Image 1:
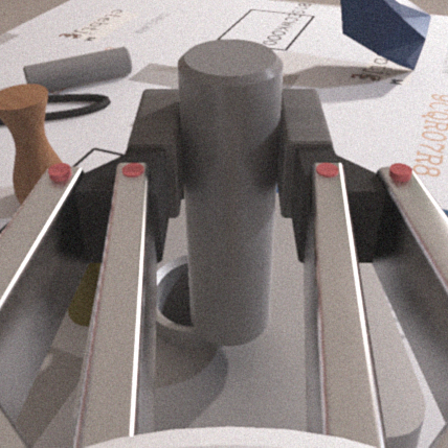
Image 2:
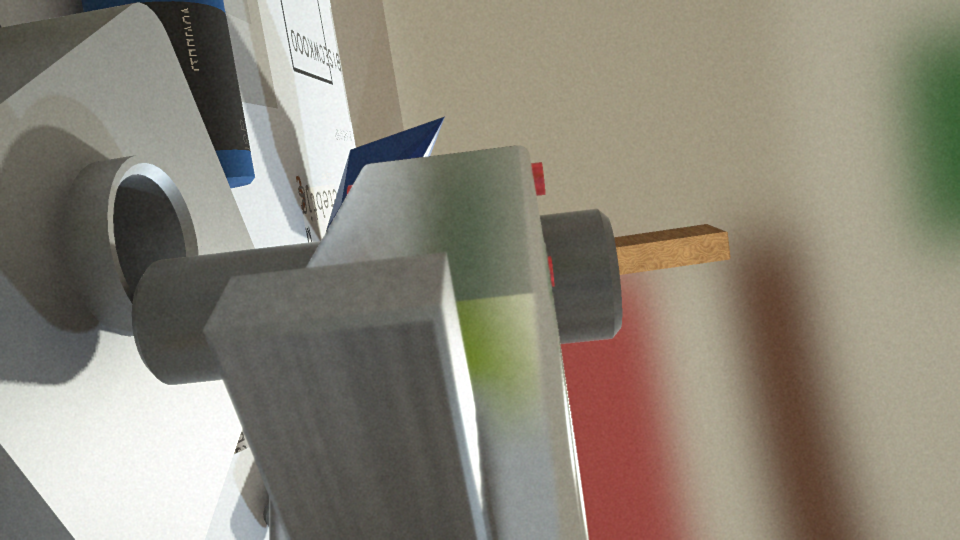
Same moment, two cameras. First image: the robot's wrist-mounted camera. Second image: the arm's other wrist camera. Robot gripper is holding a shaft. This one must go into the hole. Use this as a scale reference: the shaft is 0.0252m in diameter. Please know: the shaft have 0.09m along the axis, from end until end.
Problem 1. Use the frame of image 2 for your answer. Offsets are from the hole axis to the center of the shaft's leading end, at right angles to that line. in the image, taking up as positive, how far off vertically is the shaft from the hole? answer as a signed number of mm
-16 mm

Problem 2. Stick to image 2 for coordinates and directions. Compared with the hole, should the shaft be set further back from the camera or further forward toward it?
Further back

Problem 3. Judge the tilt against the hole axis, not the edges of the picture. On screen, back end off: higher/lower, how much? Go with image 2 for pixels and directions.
Lower, 2°

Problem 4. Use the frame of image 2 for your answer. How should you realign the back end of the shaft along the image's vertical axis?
Tilt it up
